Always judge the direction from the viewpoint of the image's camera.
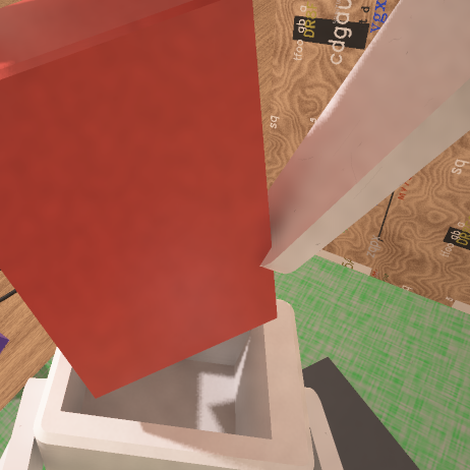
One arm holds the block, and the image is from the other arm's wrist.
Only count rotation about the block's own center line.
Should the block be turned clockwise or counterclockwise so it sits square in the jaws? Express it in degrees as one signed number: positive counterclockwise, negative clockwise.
-24
